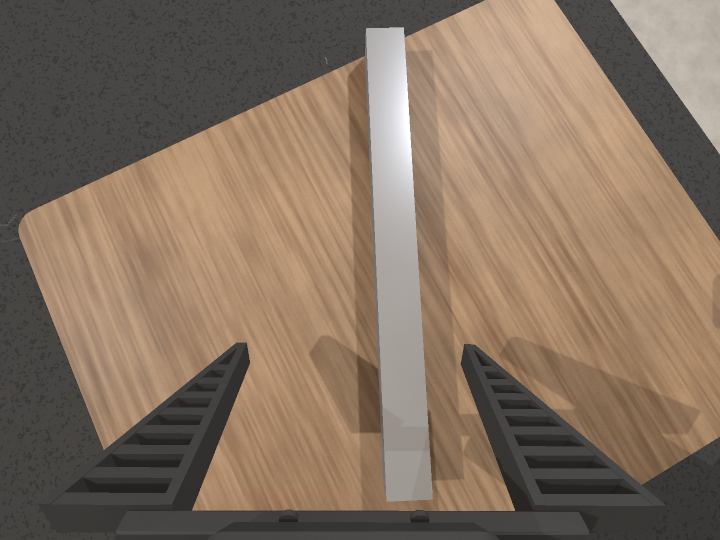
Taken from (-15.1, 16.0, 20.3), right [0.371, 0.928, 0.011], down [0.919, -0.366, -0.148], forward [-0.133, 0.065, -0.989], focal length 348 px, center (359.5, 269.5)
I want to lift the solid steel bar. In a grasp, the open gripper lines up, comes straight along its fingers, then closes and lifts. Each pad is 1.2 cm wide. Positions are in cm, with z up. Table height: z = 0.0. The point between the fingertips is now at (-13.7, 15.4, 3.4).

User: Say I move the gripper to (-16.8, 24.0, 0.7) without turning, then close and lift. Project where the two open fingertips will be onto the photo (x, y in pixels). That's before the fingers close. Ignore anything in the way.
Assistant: (387, 241) and (562, 242)

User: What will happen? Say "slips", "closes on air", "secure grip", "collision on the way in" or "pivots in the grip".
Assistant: collision on the way in

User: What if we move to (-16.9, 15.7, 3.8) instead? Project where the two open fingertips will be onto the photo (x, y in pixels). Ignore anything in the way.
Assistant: (230, 287) and (443, 289)

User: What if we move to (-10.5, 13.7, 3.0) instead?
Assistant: (238, 433) and (454, 434)

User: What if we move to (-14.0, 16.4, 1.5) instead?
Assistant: (276, 338) and (467, 339)
